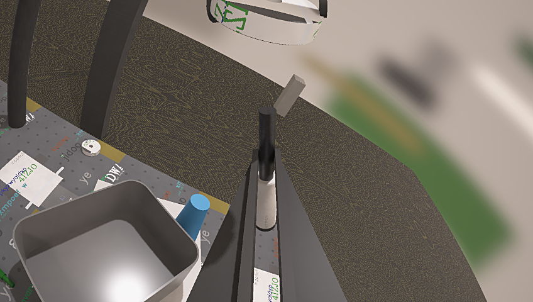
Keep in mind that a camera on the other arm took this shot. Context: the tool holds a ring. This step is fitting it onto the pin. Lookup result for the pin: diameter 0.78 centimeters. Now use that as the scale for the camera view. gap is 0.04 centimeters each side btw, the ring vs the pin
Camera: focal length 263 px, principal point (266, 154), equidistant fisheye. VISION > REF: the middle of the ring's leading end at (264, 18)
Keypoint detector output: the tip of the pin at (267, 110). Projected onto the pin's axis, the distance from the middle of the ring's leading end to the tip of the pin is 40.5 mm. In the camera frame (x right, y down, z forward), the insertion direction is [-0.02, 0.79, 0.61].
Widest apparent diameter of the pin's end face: 18 px
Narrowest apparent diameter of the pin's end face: 8 px
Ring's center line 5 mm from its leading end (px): (267, 5)
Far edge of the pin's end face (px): (267, 106)
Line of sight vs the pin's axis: 62 degrees
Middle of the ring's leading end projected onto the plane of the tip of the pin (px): (262, 114)
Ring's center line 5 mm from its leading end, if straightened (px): (264, 4)

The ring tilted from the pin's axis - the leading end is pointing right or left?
Left

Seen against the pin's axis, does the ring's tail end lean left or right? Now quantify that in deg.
Right, 15 degrees

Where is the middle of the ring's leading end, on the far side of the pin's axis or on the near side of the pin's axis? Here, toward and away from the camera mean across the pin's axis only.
Near side

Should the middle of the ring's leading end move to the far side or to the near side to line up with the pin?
Far side

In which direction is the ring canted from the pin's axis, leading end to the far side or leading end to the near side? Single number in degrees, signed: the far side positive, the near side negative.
14
